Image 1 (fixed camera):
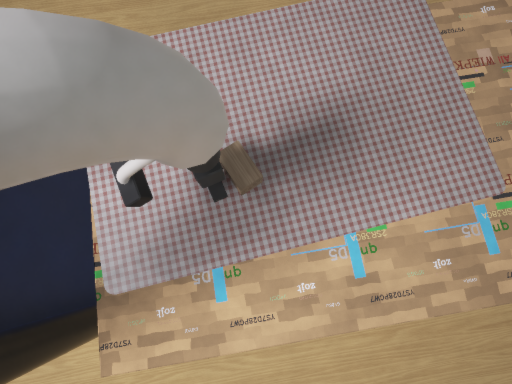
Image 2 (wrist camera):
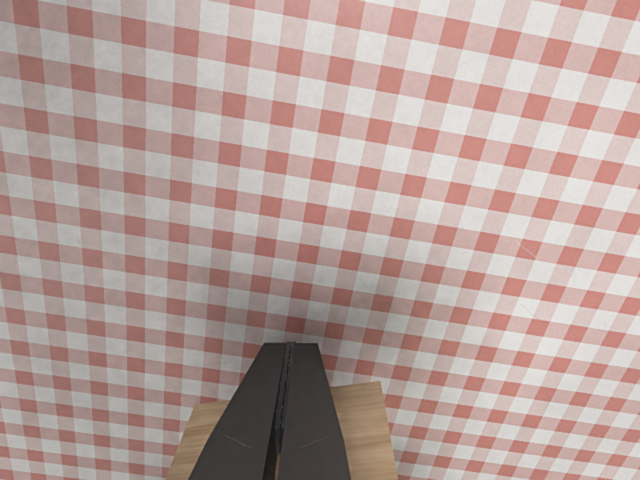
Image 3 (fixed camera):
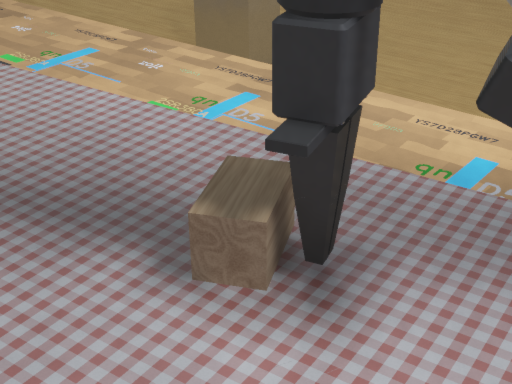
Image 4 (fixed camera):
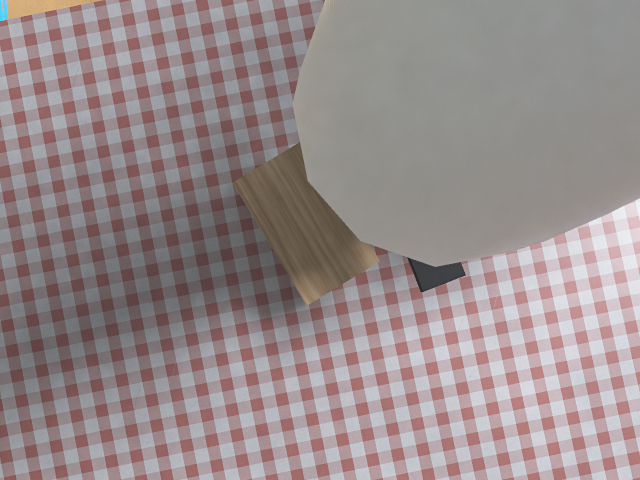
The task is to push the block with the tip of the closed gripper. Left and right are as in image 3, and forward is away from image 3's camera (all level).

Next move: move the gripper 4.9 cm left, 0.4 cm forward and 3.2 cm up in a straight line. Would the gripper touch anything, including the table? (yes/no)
yes
